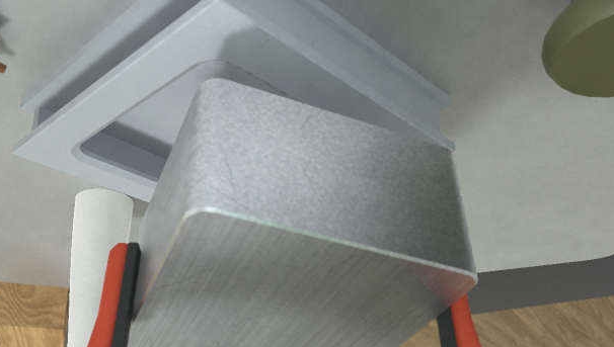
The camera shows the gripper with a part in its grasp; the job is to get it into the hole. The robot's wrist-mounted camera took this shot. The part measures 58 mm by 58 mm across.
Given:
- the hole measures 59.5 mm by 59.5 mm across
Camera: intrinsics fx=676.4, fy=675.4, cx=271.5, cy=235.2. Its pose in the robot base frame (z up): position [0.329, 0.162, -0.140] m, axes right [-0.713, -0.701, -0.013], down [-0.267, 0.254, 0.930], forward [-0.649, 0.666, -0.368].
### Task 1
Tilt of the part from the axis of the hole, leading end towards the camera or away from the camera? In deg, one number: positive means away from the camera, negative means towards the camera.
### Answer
14
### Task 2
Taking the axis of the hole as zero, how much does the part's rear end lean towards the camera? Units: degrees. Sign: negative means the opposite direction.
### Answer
14
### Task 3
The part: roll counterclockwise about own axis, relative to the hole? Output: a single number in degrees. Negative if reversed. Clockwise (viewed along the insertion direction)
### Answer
23
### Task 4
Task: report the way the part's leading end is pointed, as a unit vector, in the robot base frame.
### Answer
[-0.17, 0.17, -0.97]
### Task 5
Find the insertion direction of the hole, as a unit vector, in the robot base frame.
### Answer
[0.00, 0.00, -1.00]
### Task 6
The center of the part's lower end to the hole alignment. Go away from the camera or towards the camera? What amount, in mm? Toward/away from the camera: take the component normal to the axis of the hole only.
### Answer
16.9 mm away
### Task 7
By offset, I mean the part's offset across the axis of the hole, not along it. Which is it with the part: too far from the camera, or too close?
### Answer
Too close to the camera, 16.9 mm.
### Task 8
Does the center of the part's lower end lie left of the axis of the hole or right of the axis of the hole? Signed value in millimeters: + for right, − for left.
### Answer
14.6
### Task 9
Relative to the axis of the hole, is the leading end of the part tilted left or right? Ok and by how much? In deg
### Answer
0 degrees
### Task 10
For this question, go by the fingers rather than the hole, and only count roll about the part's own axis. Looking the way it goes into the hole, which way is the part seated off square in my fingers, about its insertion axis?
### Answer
Clockwise
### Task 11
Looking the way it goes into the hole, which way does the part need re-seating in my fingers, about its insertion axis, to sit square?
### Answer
Counterclockwise
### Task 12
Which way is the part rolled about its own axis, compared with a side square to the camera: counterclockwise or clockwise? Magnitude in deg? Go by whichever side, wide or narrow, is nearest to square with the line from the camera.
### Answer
23 degrees clockwise
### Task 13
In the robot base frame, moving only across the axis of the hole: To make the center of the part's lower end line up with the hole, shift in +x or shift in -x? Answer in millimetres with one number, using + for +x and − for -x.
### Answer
-0.7
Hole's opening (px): (227, 155)
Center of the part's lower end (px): (285, 196)
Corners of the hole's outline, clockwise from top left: (71, 154), (214, 59), (385, 156), (236, 217)
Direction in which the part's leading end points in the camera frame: [0.01, -0.81, 0.58]
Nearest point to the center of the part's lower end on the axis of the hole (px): (225, 222)
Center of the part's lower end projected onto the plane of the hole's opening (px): (285, 124)
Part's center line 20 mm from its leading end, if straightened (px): (284, 277)
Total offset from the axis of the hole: 22.3 mm
